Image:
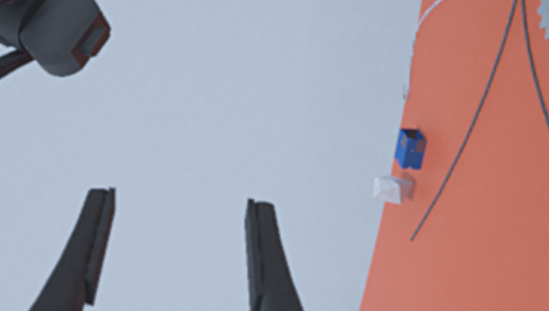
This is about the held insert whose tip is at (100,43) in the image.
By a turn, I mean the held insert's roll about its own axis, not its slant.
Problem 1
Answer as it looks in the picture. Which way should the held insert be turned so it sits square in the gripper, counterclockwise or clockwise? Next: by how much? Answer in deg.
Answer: 32 deg clockwise

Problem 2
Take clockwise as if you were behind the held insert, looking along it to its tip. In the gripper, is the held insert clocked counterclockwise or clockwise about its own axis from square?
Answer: Clockwise

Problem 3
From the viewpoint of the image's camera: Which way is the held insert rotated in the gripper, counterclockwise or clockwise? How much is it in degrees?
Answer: 32 deg counterclockwise
